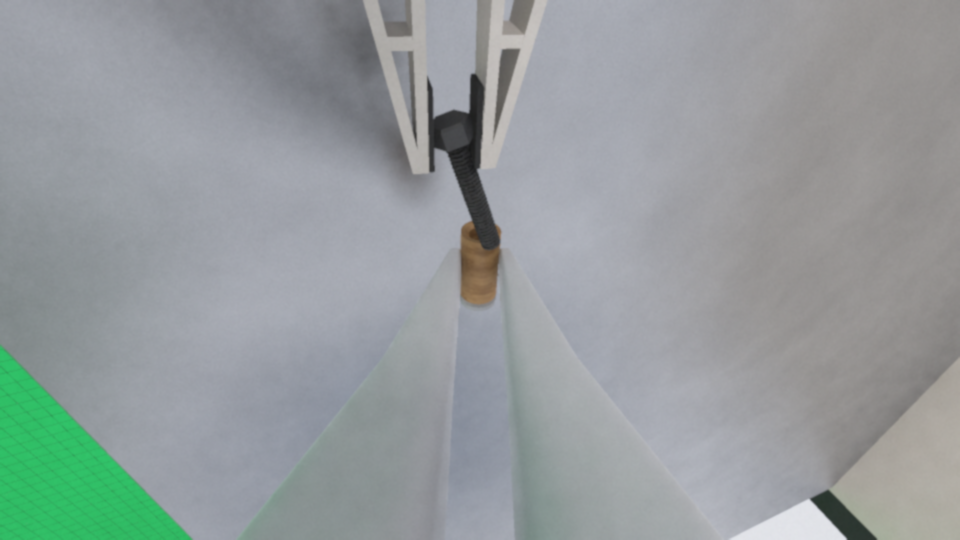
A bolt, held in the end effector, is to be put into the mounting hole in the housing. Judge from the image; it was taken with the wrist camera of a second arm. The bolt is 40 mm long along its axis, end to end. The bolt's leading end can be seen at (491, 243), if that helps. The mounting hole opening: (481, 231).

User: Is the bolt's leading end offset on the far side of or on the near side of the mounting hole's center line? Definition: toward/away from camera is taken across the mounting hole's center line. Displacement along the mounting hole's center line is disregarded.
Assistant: near side

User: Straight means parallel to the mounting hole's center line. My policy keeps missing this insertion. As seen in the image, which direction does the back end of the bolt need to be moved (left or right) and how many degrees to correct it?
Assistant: Right, 18 degrees

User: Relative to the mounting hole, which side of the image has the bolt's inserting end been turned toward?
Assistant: Right

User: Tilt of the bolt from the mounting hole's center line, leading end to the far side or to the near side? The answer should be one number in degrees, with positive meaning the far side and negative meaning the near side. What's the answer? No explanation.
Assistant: 5
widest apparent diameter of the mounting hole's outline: 24 px
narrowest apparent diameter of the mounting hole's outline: 14 px
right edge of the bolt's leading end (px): (500, 242)
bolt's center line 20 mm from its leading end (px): (471, 188)
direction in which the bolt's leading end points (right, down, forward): [0.27, 0.69, 0.67]
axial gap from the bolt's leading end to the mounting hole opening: 1.0 mm
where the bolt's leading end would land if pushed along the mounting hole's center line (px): (491, 246)
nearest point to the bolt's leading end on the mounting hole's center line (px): (481, 228)
